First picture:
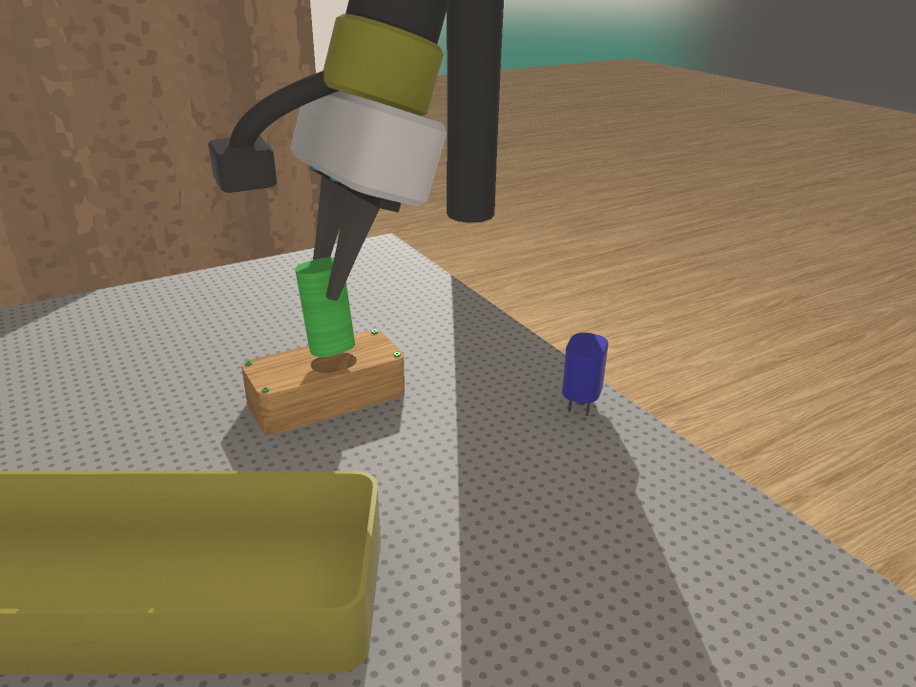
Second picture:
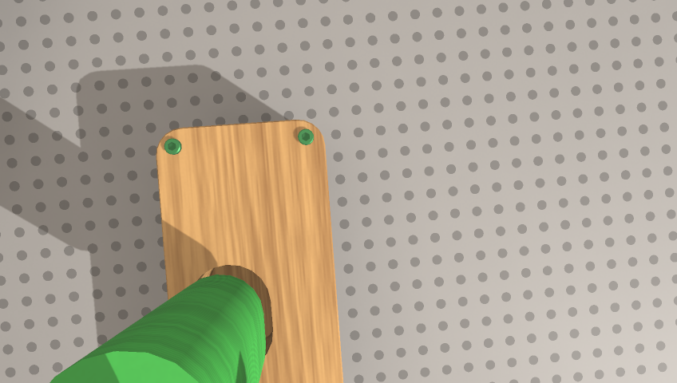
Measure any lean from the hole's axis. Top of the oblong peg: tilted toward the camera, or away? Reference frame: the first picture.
Away

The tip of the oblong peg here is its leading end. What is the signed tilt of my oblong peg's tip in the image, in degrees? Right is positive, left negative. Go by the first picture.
4°

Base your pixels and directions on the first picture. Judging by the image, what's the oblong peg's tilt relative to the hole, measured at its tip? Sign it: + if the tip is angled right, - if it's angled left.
4°

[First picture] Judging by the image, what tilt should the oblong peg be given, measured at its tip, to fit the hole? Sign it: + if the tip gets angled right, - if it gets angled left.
-4°
